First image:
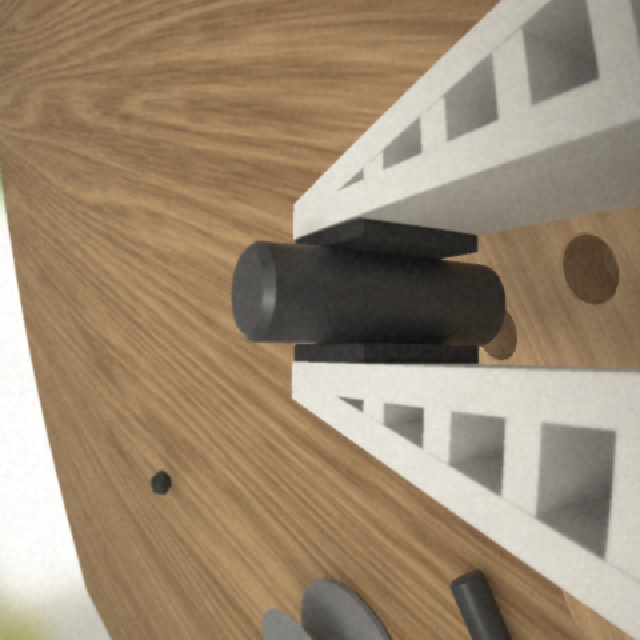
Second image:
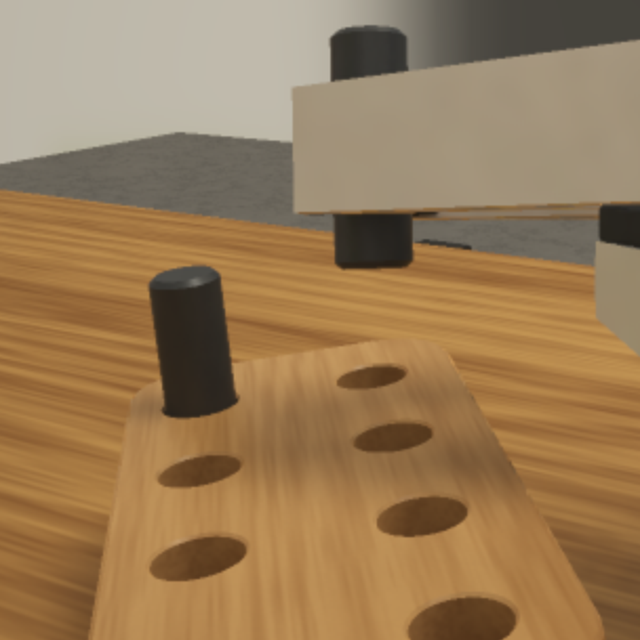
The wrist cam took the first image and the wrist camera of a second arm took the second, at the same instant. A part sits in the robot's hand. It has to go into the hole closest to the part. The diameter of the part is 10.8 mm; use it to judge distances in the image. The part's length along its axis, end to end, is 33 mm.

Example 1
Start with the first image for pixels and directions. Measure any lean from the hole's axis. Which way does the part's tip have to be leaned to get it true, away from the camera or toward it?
Toward
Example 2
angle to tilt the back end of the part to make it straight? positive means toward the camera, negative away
-3°
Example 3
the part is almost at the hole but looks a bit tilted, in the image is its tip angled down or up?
its tip is angled down.
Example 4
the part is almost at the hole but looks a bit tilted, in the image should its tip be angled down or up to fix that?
its tip should be angled up.
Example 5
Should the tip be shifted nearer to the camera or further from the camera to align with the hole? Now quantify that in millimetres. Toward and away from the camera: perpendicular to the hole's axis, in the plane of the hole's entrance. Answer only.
0 mm
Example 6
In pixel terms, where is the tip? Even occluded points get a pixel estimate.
(482, 306)
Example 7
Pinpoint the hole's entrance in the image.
(588, 270)
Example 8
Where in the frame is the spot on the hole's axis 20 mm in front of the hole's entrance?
(504, 298)
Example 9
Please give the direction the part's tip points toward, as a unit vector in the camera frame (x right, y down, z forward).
[0.92, 0.01, 0.40]
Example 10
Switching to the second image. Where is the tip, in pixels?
(374, 268)
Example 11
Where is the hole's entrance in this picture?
(392, 435)
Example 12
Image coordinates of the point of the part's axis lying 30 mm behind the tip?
(368, 54)
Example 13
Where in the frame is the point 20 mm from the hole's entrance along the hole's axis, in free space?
(377, 298)
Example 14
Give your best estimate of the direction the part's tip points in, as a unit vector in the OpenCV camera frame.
[0.04, 0.99, -0.13]
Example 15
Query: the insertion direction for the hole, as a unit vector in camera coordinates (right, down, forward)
[0.09, 0.98, 0.15]
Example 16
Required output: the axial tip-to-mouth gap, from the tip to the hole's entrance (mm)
24 mm
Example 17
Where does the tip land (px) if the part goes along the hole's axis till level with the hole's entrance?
(392, 435)
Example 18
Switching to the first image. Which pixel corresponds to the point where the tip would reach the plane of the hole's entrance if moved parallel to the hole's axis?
(588, 270)
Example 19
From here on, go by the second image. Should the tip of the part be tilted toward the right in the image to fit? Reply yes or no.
yes
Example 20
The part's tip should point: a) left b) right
b
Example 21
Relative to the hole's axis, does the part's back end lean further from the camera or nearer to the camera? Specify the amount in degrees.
Further, 16°
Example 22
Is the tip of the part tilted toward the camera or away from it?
toward
